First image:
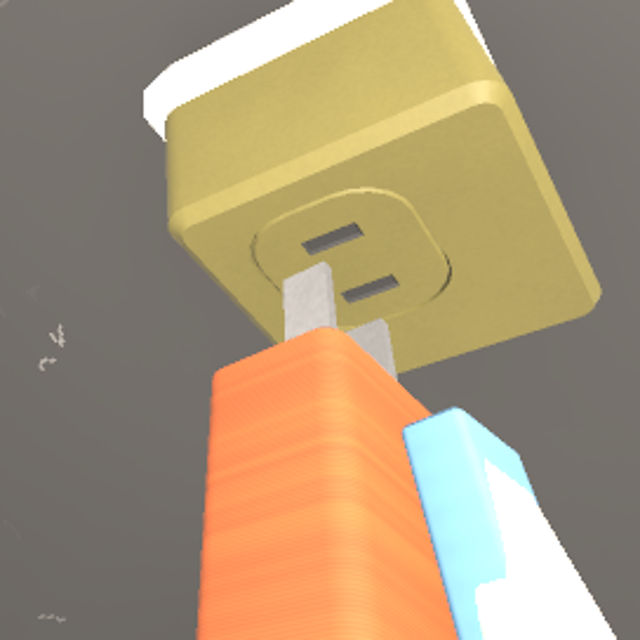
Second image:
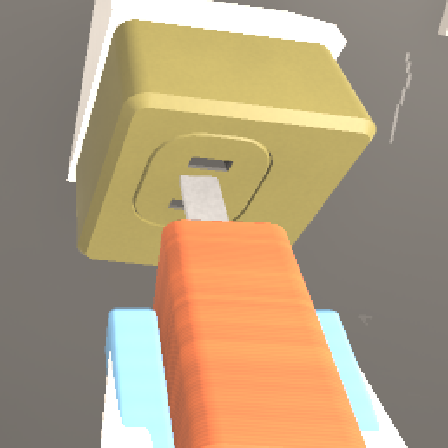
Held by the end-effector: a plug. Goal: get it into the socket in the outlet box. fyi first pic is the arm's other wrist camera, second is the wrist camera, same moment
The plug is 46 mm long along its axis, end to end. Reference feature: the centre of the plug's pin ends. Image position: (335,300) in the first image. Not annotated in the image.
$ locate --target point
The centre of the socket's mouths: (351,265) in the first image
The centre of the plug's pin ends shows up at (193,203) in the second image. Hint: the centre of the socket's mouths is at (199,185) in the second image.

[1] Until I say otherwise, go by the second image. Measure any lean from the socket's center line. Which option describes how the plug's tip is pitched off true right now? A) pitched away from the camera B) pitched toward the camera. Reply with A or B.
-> A

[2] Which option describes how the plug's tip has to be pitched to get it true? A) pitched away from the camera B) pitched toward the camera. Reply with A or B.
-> B

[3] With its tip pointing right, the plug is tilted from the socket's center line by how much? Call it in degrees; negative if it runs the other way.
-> 0

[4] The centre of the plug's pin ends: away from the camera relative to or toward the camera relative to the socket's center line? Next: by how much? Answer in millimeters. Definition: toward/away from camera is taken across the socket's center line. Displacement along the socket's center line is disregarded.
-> toward, 2.8 mm

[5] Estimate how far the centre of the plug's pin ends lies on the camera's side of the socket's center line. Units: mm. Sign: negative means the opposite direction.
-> 2.8

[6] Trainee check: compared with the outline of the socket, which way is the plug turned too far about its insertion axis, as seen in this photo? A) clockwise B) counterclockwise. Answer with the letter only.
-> B
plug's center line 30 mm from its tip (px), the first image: (361,544)
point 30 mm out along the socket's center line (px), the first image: (414,496)
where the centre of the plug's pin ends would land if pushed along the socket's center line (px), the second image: (187,178)
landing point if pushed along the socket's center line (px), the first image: (327,265)

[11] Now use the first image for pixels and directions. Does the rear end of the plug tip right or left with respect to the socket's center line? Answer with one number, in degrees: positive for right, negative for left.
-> -6

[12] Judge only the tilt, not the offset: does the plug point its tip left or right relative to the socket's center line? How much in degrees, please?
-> right, 6°
